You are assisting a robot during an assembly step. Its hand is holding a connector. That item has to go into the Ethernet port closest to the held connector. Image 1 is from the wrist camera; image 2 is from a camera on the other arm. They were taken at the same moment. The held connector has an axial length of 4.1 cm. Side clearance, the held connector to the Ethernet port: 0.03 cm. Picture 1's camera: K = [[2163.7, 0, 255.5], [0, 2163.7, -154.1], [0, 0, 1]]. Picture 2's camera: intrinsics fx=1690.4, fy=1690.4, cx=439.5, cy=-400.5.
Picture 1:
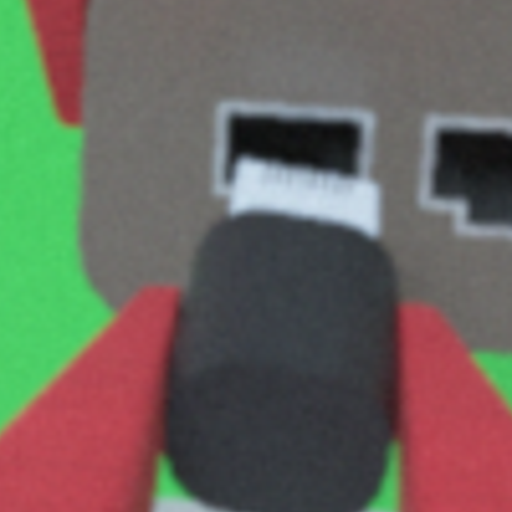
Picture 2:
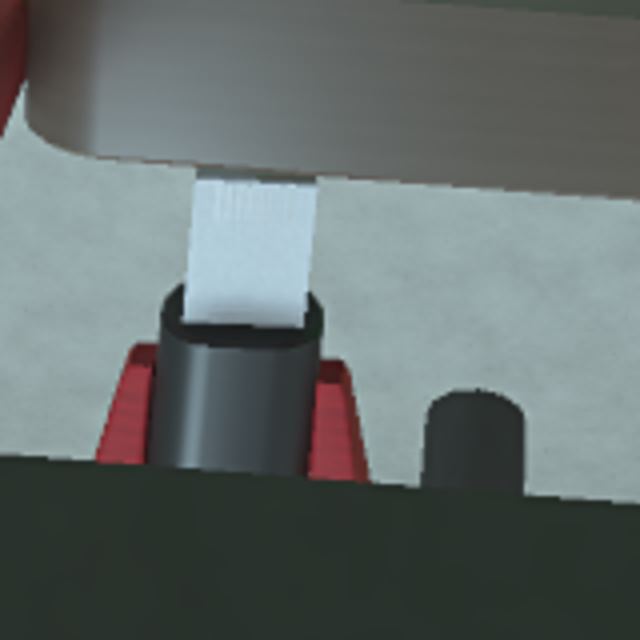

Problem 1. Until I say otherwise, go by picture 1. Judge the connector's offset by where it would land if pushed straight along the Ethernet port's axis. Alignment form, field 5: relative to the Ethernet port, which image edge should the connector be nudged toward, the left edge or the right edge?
Left edge
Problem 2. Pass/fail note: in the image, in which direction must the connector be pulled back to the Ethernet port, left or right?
Left
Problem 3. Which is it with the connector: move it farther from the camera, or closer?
Move it closer to the camera, 1.3 mm.
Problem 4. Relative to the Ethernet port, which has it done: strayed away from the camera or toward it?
away
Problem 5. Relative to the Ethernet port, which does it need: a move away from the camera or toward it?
toward
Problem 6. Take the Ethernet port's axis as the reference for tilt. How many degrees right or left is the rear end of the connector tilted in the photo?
2° left.
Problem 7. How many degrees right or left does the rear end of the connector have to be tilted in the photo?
2° right.
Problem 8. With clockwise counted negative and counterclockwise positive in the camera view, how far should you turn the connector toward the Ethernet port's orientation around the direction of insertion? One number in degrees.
+6°
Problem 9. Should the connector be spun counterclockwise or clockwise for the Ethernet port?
Counterclockwise
